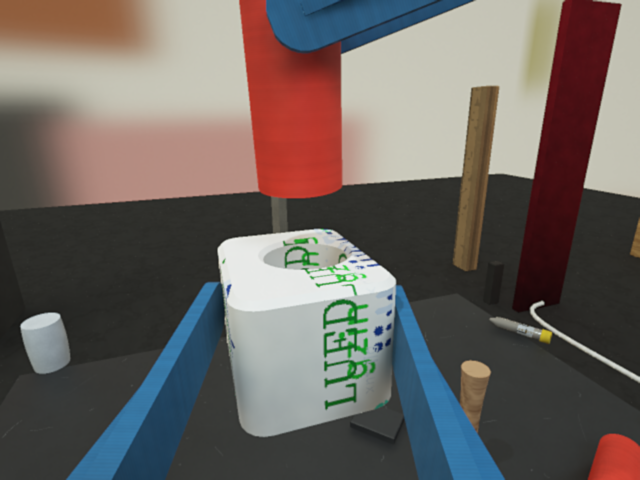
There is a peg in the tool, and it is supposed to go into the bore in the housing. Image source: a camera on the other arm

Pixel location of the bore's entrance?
[305, 252]

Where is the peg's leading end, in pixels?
[300, 185]

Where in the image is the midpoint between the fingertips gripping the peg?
[271, 39]

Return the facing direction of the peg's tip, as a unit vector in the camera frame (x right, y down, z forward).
[0.03, 0.91, 0.41]

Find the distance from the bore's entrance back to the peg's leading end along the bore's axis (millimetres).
21

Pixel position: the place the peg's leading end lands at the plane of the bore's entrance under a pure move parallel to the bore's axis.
[302, 246]

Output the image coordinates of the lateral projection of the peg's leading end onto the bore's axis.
[303, 188]

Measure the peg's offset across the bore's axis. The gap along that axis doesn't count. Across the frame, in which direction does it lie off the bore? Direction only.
left

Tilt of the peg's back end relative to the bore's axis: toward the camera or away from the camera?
Toward

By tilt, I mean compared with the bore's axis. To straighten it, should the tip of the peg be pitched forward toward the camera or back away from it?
The tip should be pitched forward toward the camera.

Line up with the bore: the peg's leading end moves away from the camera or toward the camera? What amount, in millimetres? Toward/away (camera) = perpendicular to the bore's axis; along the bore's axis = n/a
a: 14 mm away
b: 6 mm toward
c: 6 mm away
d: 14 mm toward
b

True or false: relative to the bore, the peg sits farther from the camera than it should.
True
